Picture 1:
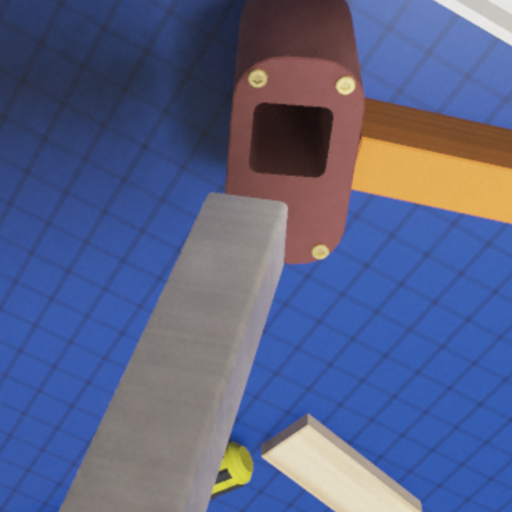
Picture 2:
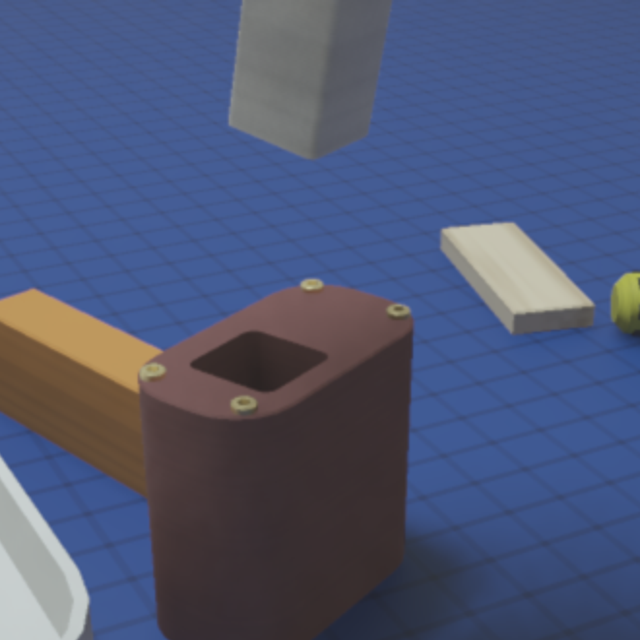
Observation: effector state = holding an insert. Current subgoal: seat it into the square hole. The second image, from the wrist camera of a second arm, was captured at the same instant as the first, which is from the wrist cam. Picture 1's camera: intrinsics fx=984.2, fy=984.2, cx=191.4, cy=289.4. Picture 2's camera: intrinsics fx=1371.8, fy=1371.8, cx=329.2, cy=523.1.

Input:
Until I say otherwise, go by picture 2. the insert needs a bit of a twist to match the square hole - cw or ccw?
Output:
cw

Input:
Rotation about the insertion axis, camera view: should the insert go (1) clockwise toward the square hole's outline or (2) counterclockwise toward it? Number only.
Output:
1

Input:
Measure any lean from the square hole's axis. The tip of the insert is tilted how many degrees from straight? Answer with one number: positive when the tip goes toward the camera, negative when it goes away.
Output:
-5.4°

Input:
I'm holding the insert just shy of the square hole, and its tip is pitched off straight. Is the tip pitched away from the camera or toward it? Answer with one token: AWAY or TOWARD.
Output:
AWAY

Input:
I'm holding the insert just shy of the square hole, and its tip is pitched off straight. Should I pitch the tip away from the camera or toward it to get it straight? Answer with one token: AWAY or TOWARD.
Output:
TOWARD

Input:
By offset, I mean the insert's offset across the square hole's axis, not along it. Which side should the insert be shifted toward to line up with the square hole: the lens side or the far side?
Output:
the far side

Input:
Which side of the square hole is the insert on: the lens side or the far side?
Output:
the lens side

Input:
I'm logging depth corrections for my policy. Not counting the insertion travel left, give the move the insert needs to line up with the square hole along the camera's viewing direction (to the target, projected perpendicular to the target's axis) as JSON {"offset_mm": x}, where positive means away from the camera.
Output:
{"offset_mm": 6.4}

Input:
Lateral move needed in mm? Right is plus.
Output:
-7.3 mm

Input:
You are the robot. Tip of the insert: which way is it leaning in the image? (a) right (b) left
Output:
b

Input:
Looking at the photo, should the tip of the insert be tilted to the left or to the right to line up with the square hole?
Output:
To the right.

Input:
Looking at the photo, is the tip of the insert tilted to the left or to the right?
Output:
To the left.
